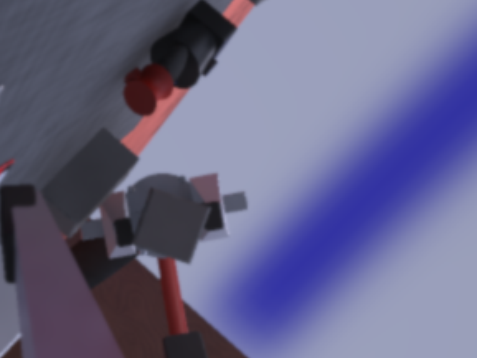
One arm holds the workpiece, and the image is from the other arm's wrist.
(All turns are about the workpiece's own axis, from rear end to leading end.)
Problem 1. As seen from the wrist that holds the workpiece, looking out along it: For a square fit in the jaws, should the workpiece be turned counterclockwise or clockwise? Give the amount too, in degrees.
clockwise, 30 deg
